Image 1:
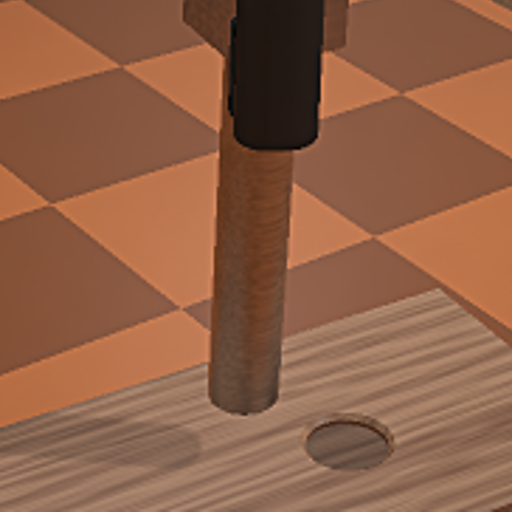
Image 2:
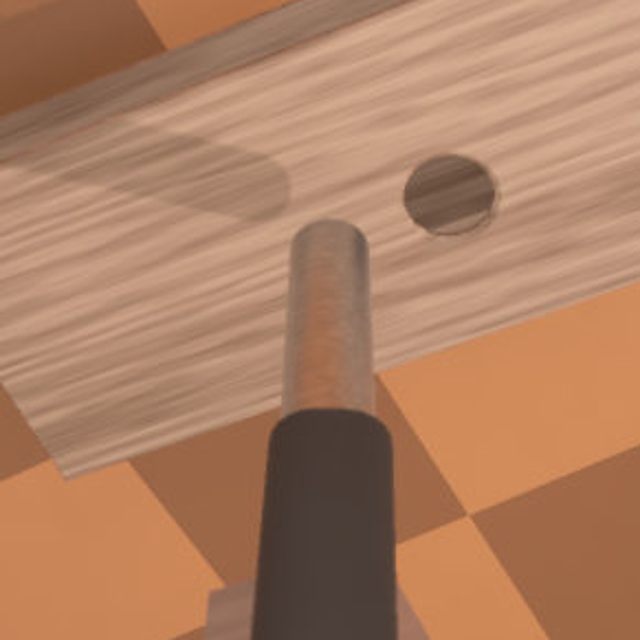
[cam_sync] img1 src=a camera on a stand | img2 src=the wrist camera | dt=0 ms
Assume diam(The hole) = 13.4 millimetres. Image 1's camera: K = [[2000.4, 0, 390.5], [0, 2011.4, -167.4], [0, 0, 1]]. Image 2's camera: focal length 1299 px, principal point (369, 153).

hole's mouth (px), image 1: (347, 441)
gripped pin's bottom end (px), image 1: (243, 391)
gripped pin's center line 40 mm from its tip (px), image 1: (256, 167)
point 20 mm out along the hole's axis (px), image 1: (354, 330)
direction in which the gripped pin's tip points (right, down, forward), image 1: [-0.07, 0.92, 0.38]
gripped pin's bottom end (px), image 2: (329, 251)
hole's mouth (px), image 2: (449, 198)
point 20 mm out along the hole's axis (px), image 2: (461, 272)
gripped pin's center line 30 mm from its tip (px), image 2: (328, 399)
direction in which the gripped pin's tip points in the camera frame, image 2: [-0.02, -0.51, 0.86]
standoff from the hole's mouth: 12 mm
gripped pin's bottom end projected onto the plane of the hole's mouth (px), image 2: (330, 210)
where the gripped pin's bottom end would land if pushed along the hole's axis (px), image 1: (240, 456)

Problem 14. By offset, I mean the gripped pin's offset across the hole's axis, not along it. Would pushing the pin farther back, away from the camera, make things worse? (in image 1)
No

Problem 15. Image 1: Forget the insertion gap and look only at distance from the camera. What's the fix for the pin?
Move it away from the camera.

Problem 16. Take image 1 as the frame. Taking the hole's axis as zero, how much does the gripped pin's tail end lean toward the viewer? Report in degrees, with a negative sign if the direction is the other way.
4.0

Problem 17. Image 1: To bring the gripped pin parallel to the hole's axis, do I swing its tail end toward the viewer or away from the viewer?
away

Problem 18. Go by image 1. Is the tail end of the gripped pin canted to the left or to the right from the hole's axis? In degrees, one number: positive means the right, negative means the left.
0.7
